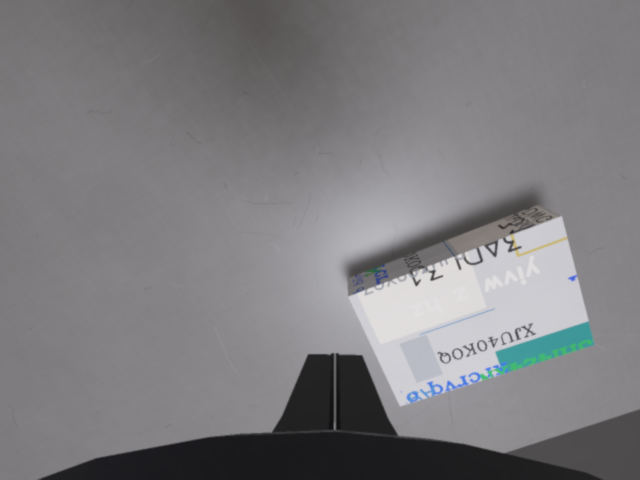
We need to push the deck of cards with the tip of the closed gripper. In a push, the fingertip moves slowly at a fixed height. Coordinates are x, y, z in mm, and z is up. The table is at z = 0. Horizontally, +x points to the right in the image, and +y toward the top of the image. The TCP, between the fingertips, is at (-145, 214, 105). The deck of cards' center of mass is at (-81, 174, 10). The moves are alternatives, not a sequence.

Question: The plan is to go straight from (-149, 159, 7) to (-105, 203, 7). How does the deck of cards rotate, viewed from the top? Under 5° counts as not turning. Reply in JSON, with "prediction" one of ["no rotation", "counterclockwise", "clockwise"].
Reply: {"prediction": "clockwise"}

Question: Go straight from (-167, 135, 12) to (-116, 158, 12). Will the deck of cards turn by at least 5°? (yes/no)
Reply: no

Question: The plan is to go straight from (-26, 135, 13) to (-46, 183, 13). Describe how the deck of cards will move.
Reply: It slides, and turns counterclockwise by about 25° (seen from above).

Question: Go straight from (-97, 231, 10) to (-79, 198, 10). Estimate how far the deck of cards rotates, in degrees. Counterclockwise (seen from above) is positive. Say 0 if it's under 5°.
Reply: -13

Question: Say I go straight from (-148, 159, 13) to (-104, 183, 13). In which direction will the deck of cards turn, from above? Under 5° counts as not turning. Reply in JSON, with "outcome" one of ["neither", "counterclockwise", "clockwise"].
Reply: {"outcome": "clockwise"}

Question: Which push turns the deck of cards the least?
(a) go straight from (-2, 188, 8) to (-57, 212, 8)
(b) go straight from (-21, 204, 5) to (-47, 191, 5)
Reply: (b)

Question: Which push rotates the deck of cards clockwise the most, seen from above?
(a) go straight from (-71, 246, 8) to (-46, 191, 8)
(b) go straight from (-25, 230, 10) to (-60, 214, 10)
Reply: (a)

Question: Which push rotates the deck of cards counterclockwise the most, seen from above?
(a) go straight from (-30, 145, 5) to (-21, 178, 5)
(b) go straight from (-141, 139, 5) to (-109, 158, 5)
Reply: (a)

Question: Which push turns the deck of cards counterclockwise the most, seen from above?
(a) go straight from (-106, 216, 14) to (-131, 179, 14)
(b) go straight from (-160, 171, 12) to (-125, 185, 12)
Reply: (a)
